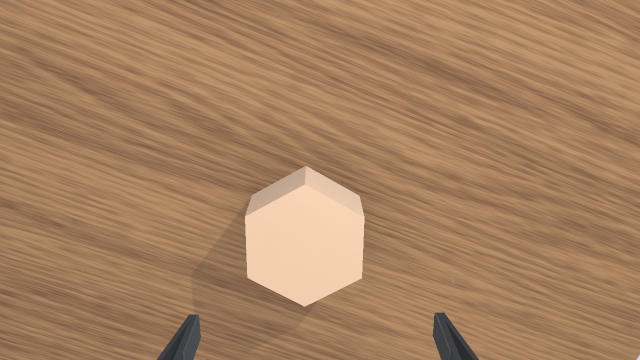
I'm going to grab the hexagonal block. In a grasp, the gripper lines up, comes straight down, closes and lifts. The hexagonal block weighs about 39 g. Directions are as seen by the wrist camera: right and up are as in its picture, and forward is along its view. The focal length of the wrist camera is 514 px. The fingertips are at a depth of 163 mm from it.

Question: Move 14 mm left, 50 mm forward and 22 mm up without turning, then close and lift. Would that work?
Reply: Yes

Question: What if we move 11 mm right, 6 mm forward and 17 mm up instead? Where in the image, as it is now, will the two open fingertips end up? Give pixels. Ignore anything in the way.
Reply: (238, 270) and (463, 268)

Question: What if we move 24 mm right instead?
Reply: (276, 326) and (509, 324)

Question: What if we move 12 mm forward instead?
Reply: (208, 316) and (425, 314)
